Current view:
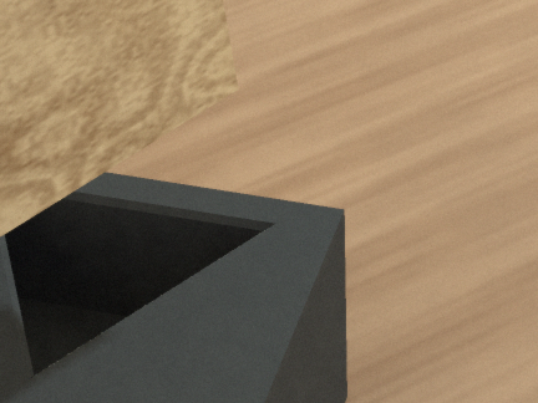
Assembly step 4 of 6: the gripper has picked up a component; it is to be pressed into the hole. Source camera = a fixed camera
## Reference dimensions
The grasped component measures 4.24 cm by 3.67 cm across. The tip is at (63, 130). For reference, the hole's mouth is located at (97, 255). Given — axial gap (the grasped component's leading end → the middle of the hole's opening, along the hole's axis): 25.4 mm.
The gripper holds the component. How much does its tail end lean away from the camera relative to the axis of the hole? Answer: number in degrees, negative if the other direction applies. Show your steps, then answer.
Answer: If it were straight, the component would be seen about 54° from end-on
It's seen about 57° from end-on
Its tail end leans 57 - 54 = 3° away from the camera, so its tip points toward the camera
So: 3

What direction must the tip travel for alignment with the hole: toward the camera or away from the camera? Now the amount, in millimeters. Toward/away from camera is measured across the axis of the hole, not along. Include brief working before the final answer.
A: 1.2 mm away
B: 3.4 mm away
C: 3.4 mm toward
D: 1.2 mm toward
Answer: Tip at (63, 130), hole at (97, 255)
Gap along the axis ≈ 25.4 mm
Pushed straight in, it lands at (83, 272)
Its miss has a component of 15.0 px toward the camera
Scale that way ≈ 4.42 px/mm
Offset = 15.0 / 4.42 = 3.4 mm
So: B

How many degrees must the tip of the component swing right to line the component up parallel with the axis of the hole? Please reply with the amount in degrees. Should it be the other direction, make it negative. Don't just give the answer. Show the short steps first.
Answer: Tip at (63, 130)
10 mm back along its center line: (47, 68)
If it were straight, that would be at (54, 69)
The difference has a component of 6.9 px left
At about 7.73 px/mm, that's 6.9 / 7.73 = 0.9 mm
Its tail end leans asin(0.9 / 10) = 5° that way, so its tip points right
So: -5

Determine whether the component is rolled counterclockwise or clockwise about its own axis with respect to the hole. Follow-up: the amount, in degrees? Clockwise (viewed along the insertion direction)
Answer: 0°

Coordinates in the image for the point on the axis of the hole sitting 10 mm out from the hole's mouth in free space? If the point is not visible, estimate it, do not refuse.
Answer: (90, 202)

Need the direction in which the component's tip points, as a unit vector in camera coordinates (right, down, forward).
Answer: [0.09, 0.76, 0.64]

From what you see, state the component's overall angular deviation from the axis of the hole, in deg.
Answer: 6°
